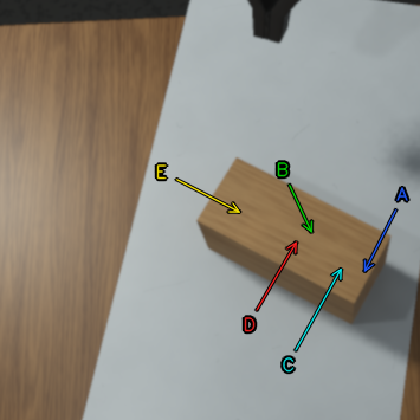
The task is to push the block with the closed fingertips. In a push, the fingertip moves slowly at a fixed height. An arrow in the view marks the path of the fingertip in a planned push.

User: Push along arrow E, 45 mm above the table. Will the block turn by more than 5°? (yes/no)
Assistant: no
